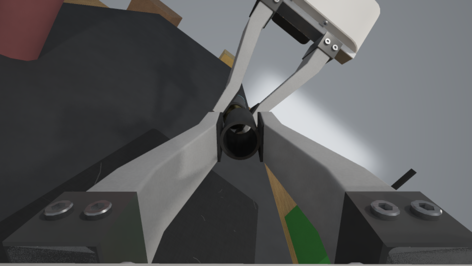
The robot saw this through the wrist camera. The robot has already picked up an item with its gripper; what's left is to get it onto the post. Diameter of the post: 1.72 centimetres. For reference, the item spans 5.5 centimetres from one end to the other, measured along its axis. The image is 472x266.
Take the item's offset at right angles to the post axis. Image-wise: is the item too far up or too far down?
Too far down
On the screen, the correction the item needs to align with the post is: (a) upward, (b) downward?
(a) upward
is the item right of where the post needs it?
yes
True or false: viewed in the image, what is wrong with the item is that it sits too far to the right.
True
